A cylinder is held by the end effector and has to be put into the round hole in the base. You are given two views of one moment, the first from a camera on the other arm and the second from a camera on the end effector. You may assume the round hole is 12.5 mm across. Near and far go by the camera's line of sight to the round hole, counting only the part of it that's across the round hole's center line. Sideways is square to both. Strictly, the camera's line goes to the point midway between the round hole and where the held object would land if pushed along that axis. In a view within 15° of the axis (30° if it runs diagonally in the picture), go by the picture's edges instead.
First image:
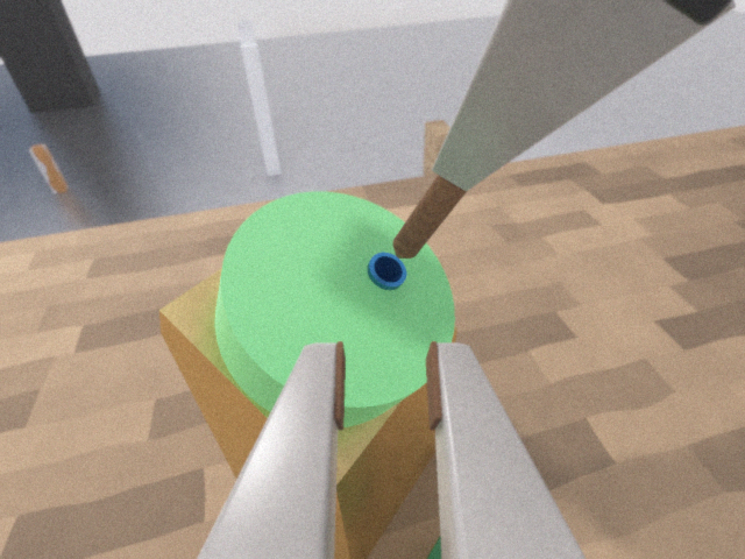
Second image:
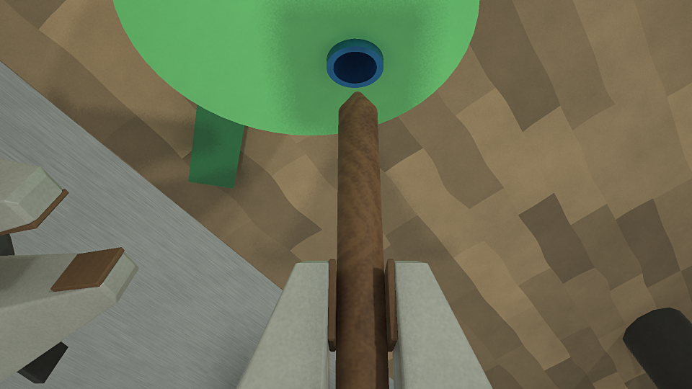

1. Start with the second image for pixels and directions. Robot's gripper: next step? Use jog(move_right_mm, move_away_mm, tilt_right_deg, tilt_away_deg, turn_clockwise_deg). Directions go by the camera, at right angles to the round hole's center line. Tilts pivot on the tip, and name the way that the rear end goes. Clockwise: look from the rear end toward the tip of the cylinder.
jog(-0.6, -0.3, 0, 0, 0)
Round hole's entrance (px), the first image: x=388, y=269
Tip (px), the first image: x=398, y=255
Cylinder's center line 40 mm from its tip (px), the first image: x=448, y=188
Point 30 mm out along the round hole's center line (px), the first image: x=420, y=225
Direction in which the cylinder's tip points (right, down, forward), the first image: [-0.35, 0.50, 0.80]
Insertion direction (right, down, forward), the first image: [-0.35, 0.50, 0.80]
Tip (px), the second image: x=357, y=94
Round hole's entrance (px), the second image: x=355, y=68
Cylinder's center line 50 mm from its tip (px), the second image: x=360, y=265
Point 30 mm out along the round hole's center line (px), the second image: x=356, y=155
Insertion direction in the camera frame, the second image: [0.00, -0.87, 0.49]
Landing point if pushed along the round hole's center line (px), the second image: x=357, y=68
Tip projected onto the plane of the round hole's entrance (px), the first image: x=389, y=268
